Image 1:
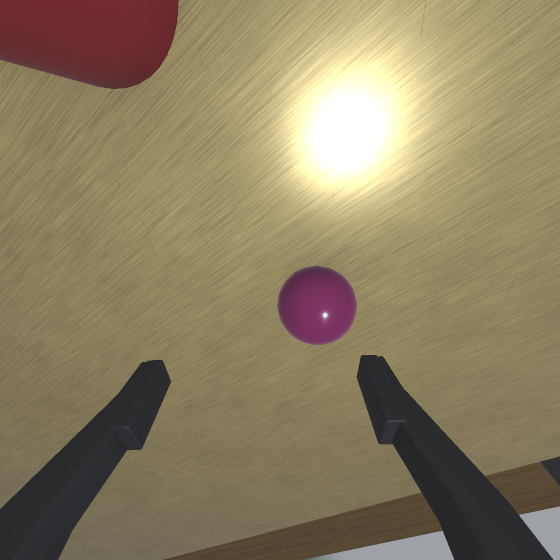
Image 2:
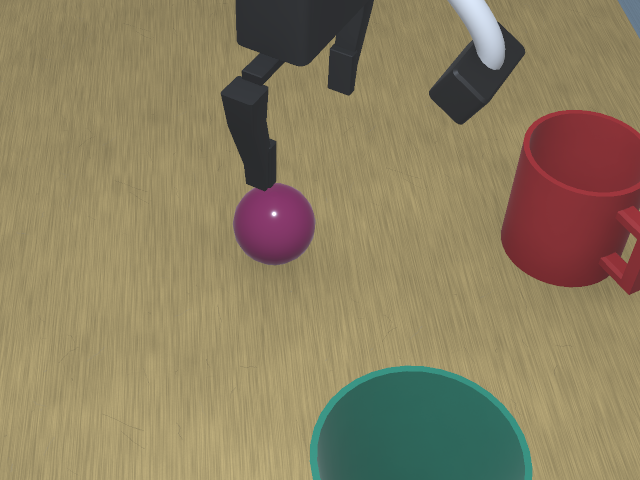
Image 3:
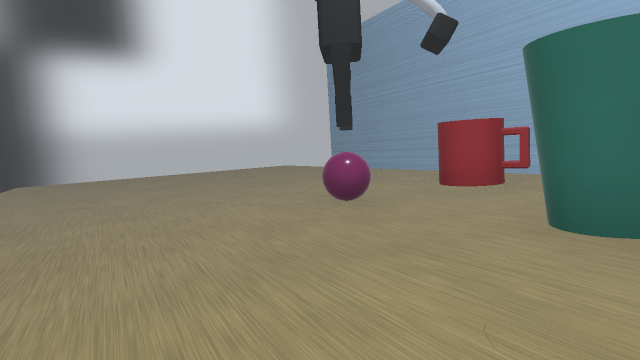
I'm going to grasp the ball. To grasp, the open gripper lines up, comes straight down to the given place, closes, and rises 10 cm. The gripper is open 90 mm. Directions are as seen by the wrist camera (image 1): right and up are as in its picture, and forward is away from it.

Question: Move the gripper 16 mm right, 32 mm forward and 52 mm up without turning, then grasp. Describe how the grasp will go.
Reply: A finger catches its edge, and pushes it aside.
